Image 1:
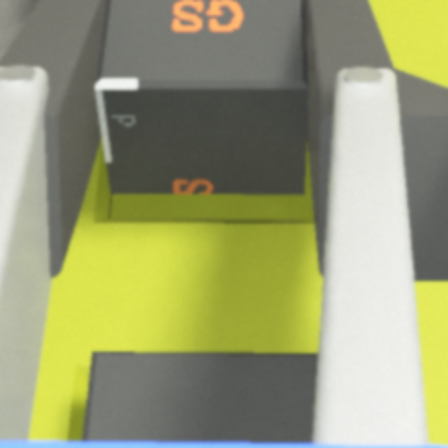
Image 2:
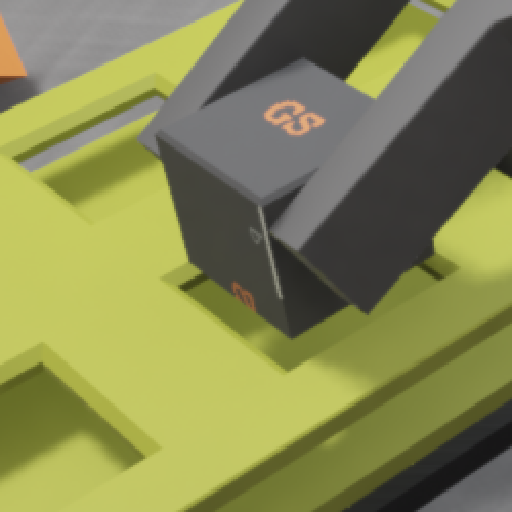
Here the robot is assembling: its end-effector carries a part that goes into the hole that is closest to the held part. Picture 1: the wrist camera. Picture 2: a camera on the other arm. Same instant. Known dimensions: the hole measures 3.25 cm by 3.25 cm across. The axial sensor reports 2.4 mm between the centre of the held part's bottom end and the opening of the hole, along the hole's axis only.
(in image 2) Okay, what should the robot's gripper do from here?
It's lined up and straight, so push it straight in.

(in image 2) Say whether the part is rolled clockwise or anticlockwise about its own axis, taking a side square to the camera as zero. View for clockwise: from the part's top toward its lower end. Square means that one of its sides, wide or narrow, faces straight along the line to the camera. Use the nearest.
anticlockwise

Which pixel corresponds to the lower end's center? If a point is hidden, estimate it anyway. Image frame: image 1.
(210, 118)

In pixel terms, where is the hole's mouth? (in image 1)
(217, 124)

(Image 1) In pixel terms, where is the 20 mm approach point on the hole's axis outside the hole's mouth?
(213, 43)

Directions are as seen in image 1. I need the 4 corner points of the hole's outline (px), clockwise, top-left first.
(125, 46), (314, 47), (320, 212), (107, 211)

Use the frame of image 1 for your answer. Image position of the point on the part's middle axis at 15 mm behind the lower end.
(207, 57)

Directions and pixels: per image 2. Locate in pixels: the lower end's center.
(312, 262)

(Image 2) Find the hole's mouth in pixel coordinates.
(308, 273)

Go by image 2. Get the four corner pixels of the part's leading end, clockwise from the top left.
(196, 265), (328, 193), (429, 258), (293, 338)

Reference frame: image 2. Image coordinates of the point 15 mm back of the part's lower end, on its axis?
(296, 187)

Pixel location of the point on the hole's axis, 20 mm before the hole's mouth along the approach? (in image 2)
(287, 173)

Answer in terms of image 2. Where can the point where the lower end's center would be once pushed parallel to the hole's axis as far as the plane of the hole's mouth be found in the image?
(314, 273)

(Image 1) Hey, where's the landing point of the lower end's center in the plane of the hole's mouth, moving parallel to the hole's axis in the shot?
(211, 127)
